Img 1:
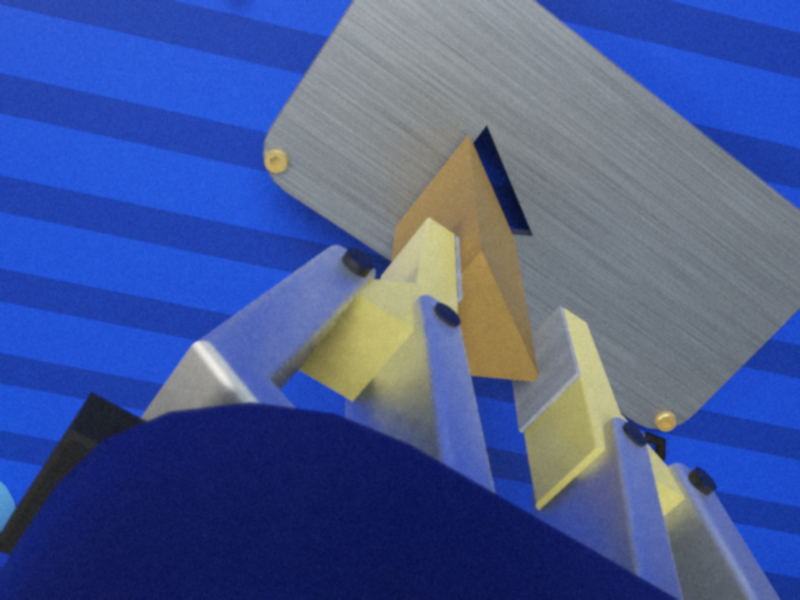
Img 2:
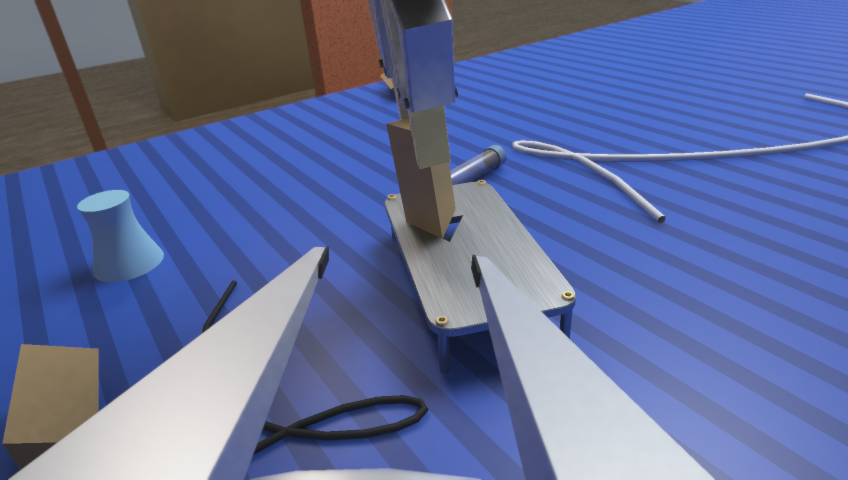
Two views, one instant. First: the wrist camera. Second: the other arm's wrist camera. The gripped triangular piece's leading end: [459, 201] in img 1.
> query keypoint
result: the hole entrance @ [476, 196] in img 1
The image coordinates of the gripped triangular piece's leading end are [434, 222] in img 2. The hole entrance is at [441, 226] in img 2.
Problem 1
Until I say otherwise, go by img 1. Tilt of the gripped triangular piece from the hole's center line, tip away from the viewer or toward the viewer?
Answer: Toward
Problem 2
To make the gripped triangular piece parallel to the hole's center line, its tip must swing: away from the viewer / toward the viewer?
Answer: Away
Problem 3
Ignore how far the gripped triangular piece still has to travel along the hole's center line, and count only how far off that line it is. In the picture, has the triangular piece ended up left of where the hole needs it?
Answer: Yes
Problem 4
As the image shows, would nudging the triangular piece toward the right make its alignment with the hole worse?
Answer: No
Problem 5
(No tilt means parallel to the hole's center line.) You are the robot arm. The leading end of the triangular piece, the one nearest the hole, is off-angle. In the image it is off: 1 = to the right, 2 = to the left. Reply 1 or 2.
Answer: 1
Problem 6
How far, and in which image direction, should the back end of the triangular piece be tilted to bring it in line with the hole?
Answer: 3° to the right
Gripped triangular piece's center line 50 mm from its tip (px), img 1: [466, 307]
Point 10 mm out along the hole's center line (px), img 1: [480, 209]
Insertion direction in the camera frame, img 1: [0.00, -0.41, 0.91]
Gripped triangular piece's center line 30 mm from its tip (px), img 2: [426, 175]
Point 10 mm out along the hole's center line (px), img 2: [440, 210]
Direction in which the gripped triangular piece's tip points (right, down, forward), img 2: [0.15, 0.82, 0.55]
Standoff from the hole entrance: 1 mm
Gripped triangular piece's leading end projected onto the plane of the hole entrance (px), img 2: [434, 225]
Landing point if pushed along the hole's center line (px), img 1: [458, 200]
